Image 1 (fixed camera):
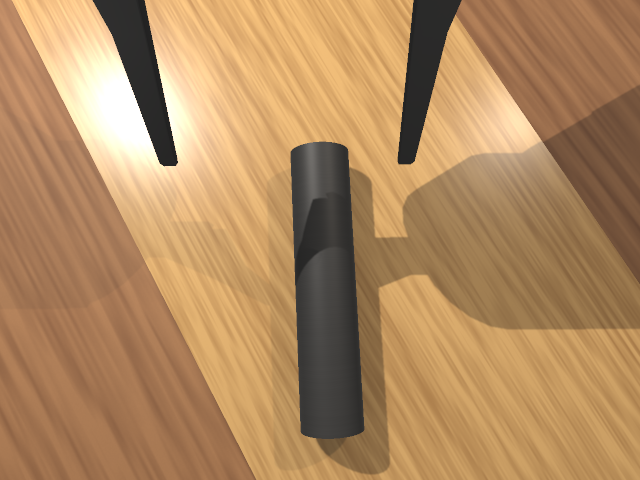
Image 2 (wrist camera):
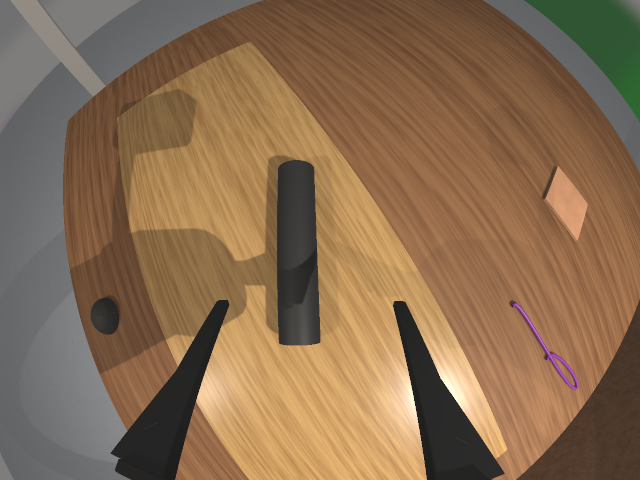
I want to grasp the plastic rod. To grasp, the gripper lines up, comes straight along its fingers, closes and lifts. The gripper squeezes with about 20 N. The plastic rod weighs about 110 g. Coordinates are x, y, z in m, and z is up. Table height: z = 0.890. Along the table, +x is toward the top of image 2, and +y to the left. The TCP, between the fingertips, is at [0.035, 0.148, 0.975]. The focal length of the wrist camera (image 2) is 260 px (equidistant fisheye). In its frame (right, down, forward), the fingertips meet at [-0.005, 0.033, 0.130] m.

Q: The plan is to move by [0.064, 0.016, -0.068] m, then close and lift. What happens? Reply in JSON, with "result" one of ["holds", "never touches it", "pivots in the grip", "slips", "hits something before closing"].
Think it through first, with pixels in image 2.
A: Open fingertips: [245, 225] and [350, 224]
Their height above the table: 0.017 m
Way in: clear.
The fingers overlap it by 0.024 m from their tips.
Width at the pads: 0.031 m
Once gripped, the pads press on it head-on.
Weight: about 110 g
Center of mass: [296, 250]
The pads can hold that.
Answer: {"result": "holds"}

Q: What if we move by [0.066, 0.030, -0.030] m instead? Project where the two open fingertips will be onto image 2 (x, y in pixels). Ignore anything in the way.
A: [212, 208] and [333, 204]

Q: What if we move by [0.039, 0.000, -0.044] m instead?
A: [254, 248] and [376, 247]

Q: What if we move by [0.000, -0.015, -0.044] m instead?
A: [272, 304] and [398, 303]

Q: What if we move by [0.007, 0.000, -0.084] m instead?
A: [265, 295] and [368, 295]
